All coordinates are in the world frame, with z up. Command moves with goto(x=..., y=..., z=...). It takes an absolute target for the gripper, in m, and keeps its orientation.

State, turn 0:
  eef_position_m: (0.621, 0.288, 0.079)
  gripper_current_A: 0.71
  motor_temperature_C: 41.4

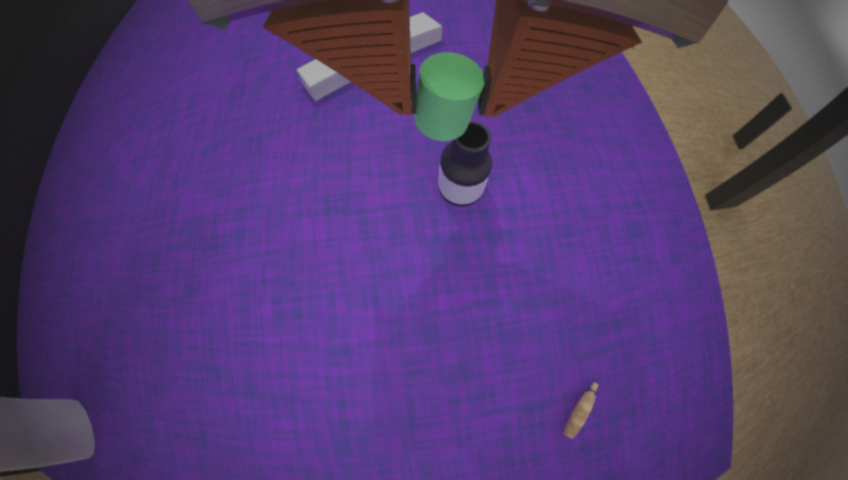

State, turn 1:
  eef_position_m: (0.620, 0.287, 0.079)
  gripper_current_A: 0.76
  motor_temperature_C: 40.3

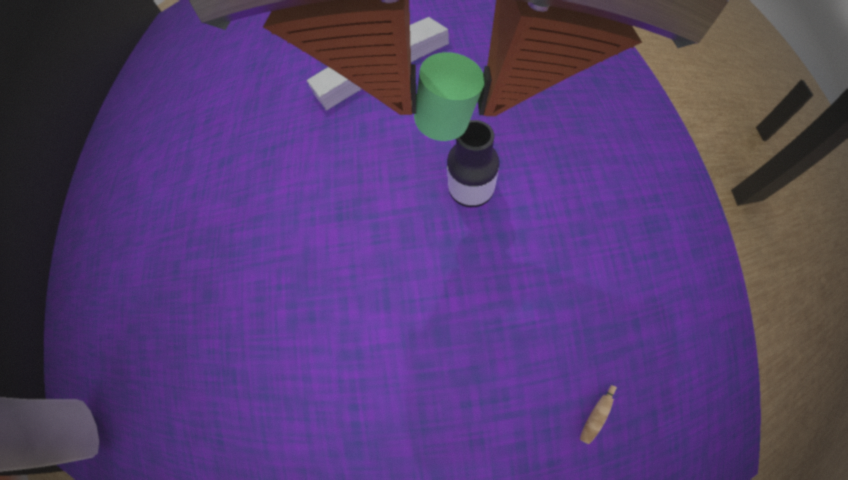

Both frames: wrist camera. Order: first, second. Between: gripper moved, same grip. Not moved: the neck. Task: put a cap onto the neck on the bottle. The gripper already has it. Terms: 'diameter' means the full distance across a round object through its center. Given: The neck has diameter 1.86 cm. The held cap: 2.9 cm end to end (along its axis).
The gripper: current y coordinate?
0.287
